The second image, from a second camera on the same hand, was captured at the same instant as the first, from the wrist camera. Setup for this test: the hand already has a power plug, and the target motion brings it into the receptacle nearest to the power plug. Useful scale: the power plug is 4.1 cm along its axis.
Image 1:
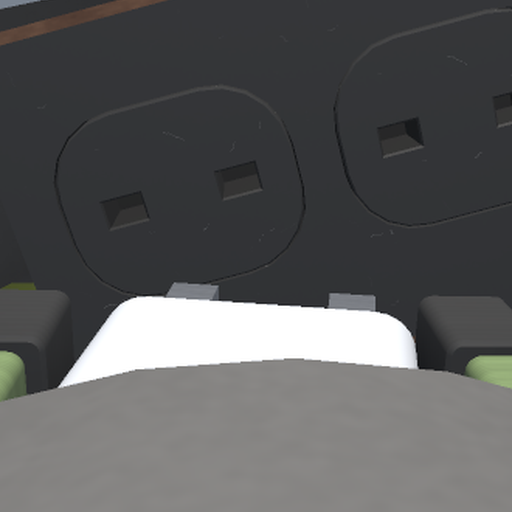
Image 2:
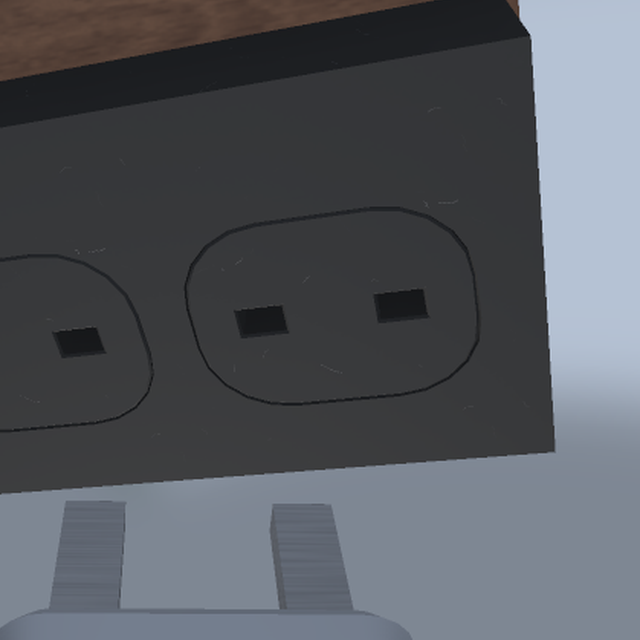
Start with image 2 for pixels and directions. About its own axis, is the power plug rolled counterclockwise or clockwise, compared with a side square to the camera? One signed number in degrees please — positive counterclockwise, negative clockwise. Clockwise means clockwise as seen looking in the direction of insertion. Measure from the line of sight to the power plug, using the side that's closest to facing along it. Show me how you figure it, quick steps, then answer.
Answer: Across its leading end, its midline runs from (66, 510) to (328, 514)
Square to the camera, that would run from (67, 518) to (329, 507)
So it's rolled about 4° clockwise
So: -4
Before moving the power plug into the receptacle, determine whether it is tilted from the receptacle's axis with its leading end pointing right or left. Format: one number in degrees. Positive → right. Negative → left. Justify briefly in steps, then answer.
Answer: Leading end at (198, 512)
10 mm back along its center line: (201, 594)
If it were straight, that would be at (185, 596)
The difference has a component of 15.6 px right
At about 10.25 px/mm, that's 15.6 / 10.25 = 1.5 mm
Its back end leans asin(1.5 / 10) = 9° that way, so its leading end points left
So: -9
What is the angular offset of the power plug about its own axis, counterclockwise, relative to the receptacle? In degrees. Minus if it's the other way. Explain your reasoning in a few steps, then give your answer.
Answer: Across its leading end, its midline runs from (66, 510) to (328, 514)
Matched to the receptacle, that would run from (72, 537) to (327, 486)
So it's rolled about 16° clockwise
So: -16
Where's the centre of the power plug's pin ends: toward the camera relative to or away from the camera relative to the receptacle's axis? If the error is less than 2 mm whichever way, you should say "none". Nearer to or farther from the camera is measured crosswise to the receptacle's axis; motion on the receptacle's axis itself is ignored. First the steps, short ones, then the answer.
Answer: Image 2: leading end at (198, 512), receptacle at (330, 313)
Image 1: leading end at (274, 301), receptacle at (181, 196)
Let g be the gap along the axis, d the offset away from image 2's camera, and s the offset to the right in image 2
s ≈ -15.1 mm
In image 2 it looks 21.2 mm out along the axis: 0.6 g + 0.79 d + 0.08 s = 21.2
In image 1 it looks 10.7 mm out along the axis: 0.22 g - 0.93 d + 0.29 s = 10.7
Solving: g = 44.8 mm, d = -5.6 mm
So: toward
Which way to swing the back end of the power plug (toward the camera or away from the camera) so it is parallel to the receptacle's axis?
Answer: away
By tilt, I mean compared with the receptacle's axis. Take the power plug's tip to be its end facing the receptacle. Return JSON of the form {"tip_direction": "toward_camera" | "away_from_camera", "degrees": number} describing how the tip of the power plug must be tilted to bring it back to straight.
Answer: {"tip_direction": "toward_camera", "degrees": 3}
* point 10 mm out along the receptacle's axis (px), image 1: (178, 208)
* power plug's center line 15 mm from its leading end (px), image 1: (261, 346)
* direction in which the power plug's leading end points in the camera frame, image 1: [0.08, -0.41, 0.91]
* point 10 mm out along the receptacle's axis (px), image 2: (331, 355)
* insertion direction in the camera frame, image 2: [0.11, -0.47, 0.88]
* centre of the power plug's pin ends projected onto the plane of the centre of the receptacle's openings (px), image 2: (235, 275)
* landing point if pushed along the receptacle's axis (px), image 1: (263, 224)
